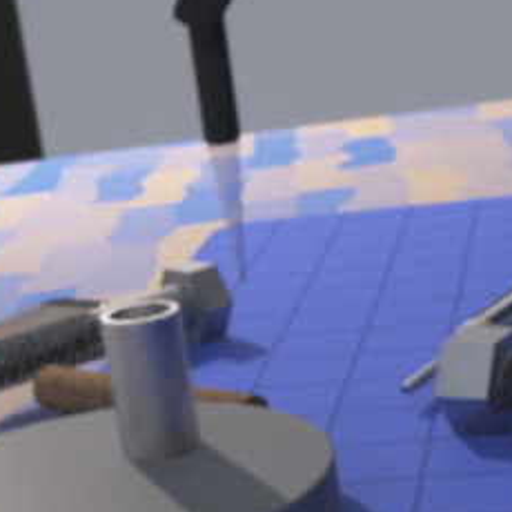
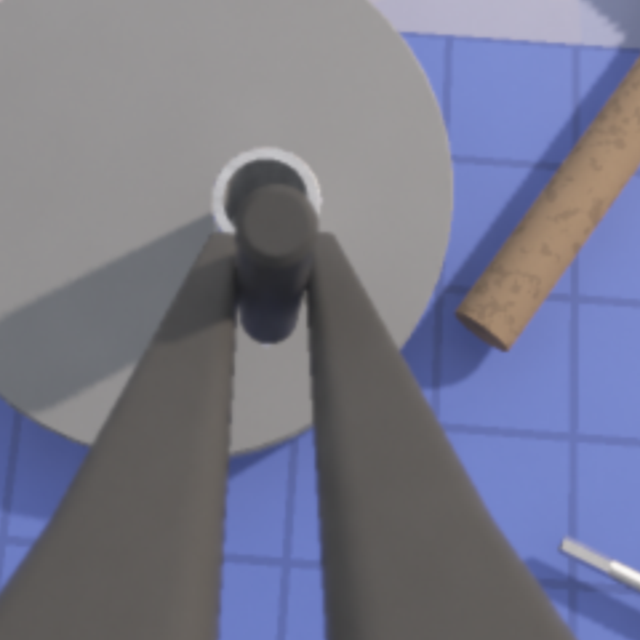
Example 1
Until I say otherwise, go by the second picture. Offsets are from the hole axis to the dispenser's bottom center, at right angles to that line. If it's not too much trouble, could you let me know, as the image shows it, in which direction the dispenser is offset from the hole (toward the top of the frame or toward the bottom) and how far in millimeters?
Toward the bottom of the frame, 25.7 mm
